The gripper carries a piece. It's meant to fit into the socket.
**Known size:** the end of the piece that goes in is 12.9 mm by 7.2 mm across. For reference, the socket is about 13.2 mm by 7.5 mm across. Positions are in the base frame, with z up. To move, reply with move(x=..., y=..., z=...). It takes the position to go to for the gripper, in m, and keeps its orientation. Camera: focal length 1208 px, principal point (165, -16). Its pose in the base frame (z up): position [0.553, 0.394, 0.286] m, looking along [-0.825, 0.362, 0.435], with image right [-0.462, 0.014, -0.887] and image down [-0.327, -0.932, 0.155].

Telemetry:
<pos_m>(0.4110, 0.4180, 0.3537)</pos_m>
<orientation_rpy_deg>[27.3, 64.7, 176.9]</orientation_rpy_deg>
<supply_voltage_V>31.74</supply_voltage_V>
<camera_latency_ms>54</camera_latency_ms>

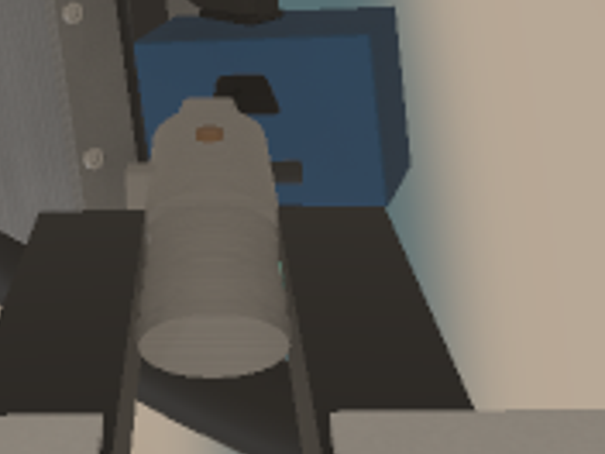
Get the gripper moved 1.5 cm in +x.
move(x=0.4260, y=0.4180, z=0.3537)
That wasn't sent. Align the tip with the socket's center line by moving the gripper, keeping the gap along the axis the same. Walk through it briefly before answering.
Now at (0.4110, 0.4180, 0.3537)
Move by (0.0002, 0.0004, -0.0032)
x: 0.4110 + 0.0002 = 0.4112
y: 0.4180 + 0.0004 = 0.4184
z: 0.3537 - 0.0032 = 0.3505
Answer: move(x=0.4112, y=0.4184, z=0.3505)
